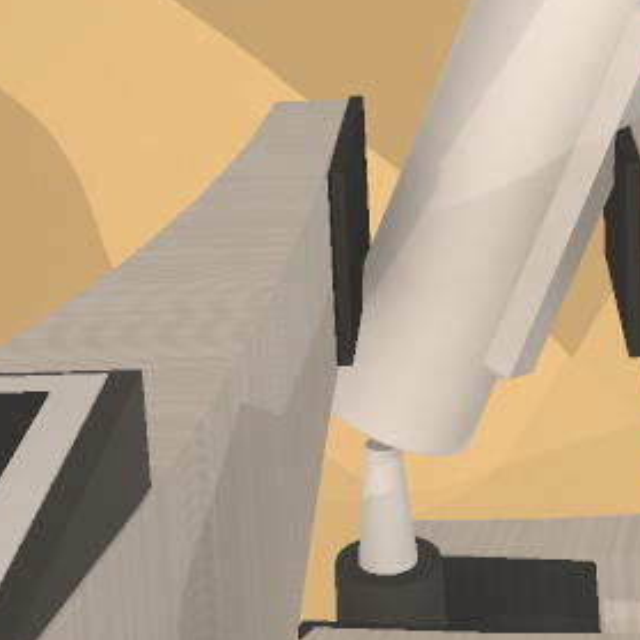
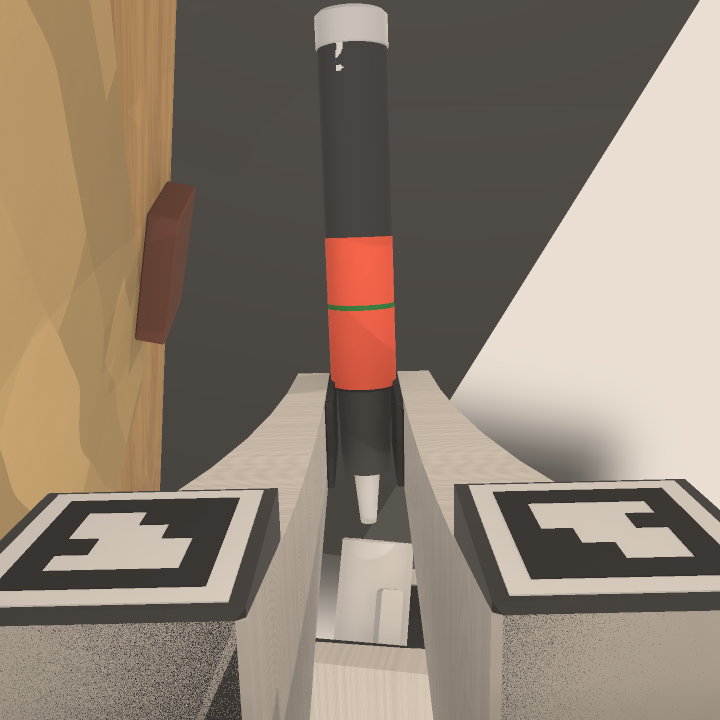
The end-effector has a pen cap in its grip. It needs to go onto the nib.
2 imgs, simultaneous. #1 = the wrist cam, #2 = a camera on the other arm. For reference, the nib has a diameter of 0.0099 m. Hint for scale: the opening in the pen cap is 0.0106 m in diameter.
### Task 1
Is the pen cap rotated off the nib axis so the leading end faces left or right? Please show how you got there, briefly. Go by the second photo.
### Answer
Leading end at (378, 540)
10 mm back along its center line: (373, 595)
If it were straight, that would be at (379, 589)
The difference has a component of 6.3 px left
At about 5.3 px/mm, that's 6.3 / 5.3 = 1.2 mm
Its rear end leans asin(1.2 / 10) = 7° that way, so its leading end points right
So: right

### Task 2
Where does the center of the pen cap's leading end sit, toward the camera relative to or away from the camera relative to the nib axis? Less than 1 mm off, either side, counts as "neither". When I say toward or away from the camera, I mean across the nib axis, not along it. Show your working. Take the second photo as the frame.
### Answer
The second photo: leading end at (378, 540), nib at (368, 520)
The first photo: leading end at (392, 413), nib at (383, 443)
Let g be the gap along the axis, d the offset away from the second photo's camera, and s the offset to the right in the second photo
s ≈ 1.7 mm
In the second photo it looks 3.7 mm out along the axis: 0.92 g - 0.38 d = 3.7
In the first photo it looks 0.8 mm across the axis (right is positive): -0.96 d - 0.28 s = 0.8
Solving: g = 3.5 mm, d = -1.3 mm
So: toward

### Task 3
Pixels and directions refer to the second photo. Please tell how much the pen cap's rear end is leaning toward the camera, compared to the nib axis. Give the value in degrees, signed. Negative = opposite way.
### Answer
+23
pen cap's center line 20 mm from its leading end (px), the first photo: (484, 191)
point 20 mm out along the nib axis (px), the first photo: (372, 211)
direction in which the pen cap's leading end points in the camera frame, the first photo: [-0.38, 0.91, 0.16]
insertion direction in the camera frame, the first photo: [0.03, 0.98, 0.21]
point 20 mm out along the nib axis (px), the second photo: (372, 617)
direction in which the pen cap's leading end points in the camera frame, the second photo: [0.09, -0.97, 0.22]
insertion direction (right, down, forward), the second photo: [-0.04, -0.98, -0.17]
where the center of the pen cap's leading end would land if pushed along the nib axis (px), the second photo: (377, 523)
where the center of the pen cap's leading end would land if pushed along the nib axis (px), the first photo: (393, 453)
